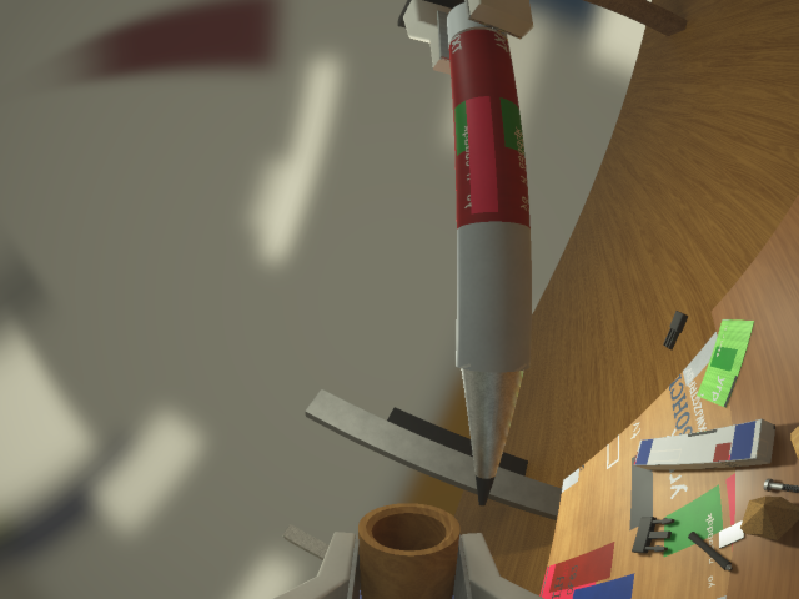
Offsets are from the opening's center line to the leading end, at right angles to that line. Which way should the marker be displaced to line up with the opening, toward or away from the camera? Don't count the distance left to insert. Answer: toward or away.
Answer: toward

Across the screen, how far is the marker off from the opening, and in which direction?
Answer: 18.1 mm to the right

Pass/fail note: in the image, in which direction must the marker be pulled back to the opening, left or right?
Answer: Left

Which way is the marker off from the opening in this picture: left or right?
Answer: right

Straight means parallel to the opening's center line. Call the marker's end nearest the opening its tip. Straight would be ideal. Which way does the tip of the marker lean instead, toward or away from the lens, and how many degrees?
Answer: Away from the lens, 3°

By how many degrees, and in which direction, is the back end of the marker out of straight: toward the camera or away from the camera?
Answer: 3°, toward the camera
